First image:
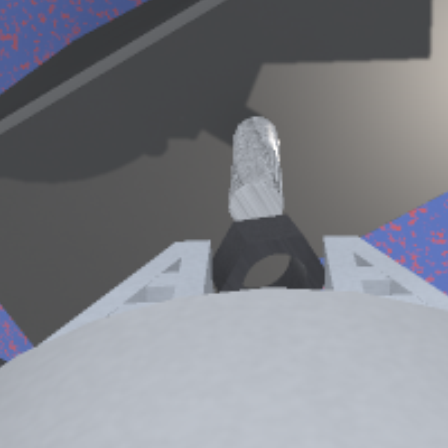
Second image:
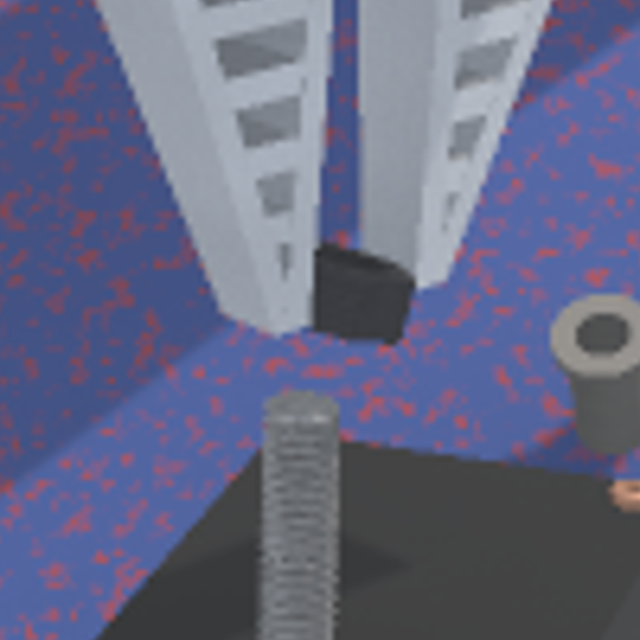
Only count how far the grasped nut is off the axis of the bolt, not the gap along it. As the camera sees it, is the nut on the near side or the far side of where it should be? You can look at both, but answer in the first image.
the far side
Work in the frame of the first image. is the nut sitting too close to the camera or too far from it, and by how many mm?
too far from the camera, 3.4 mm
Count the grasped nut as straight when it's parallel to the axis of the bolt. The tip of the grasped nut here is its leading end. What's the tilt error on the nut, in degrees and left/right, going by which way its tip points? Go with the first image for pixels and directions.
17° left
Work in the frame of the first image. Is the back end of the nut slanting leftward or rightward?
It slants rightward.
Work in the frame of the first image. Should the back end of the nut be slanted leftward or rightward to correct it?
It should be slanted leftward.
